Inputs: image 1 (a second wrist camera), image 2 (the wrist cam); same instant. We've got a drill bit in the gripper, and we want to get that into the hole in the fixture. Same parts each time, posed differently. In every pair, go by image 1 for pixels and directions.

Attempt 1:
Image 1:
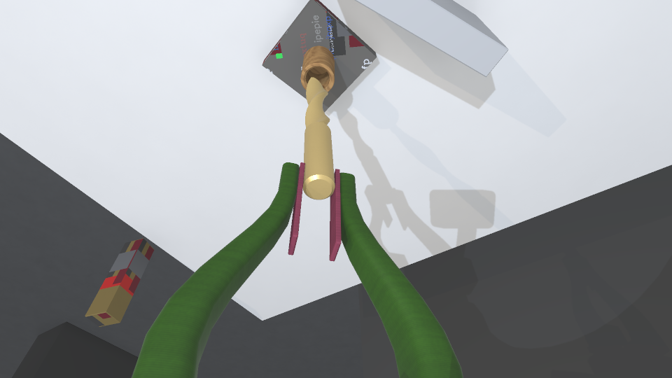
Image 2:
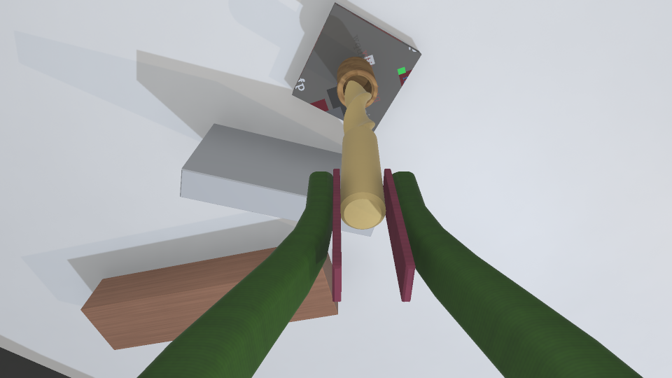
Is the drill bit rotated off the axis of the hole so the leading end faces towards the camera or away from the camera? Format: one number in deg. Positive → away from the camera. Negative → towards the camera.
2
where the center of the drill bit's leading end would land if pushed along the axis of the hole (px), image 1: (317, 82)
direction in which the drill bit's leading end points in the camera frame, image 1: [-0.05, -0.62, 0.78]

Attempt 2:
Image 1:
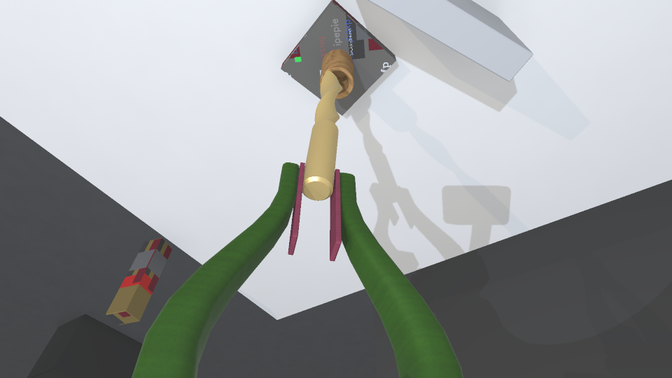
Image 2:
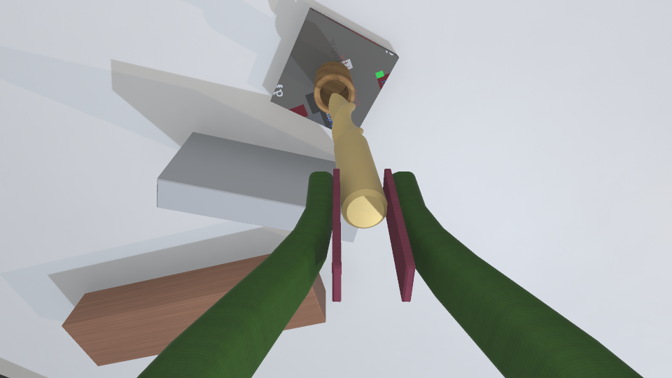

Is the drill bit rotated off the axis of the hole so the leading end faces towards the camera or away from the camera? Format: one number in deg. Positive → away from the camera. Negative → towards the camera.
-1
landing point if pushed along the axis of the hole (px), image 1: (332, 78)
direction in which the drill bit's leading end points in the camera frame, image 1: [0.06, -0.66, 0.75]

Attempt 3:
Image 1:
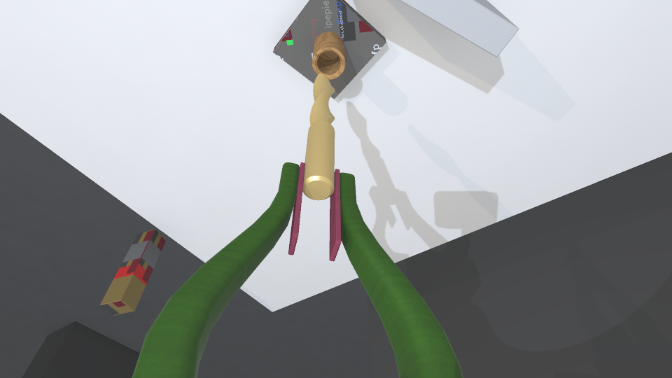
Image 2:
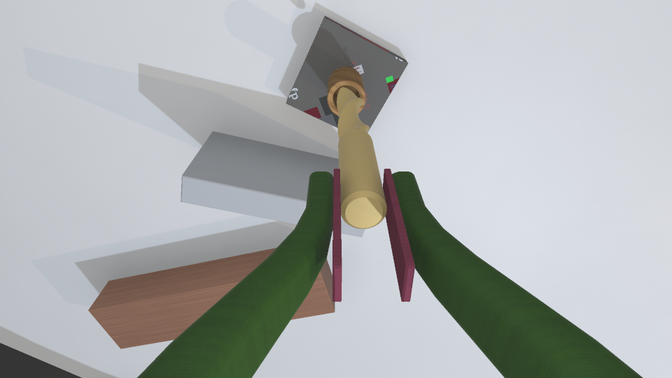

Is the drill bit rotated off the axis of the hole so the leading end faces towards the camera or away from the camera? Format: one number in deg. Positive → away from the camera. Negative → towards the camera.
0
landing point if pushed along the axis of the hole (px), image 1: (325, 72)
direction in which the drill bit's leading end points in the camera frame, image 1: [0.00, -0.64, 0.77]

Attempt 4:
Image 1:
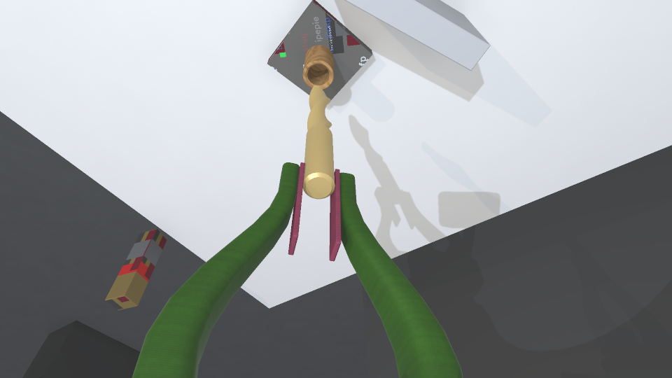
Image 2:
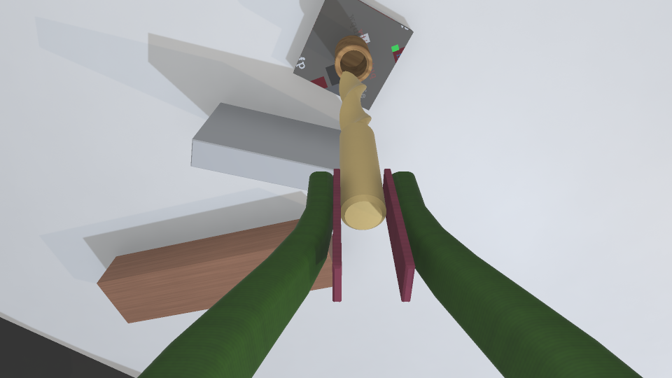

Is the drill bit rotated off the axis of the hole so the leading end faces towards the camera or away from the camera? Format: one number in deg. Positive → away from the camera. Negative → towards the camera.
5
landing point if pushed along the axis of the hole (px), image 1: (321, 74)
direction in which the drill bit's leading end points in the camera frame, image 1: [-0.03, -0.57, 0.82]

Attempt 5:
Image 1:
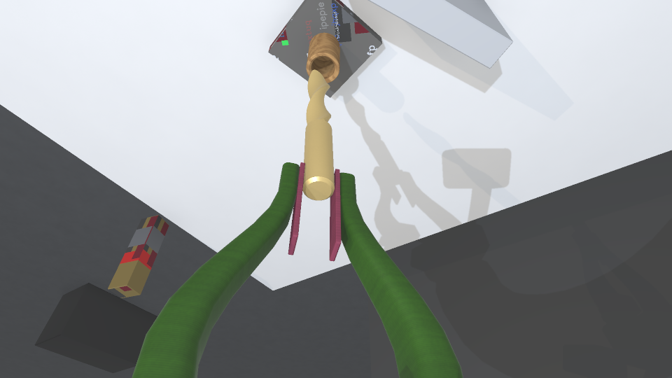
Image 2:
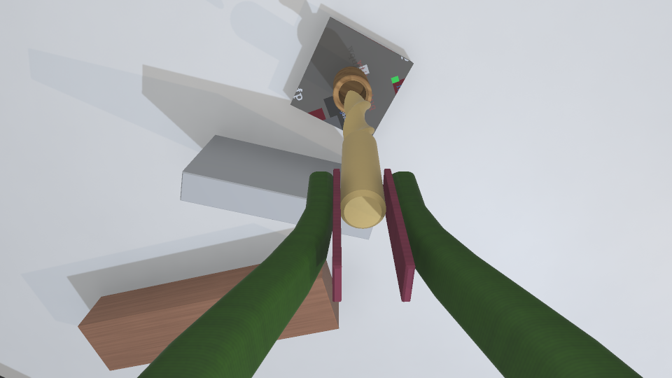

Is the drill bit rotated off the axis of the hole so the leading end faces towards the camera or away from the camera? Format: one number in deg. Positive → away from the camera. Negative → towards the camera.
4
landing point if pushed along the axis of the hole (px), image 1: (319, 68)
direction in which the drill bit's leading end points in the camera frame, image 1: [-0.03, -0.66, 0.75]
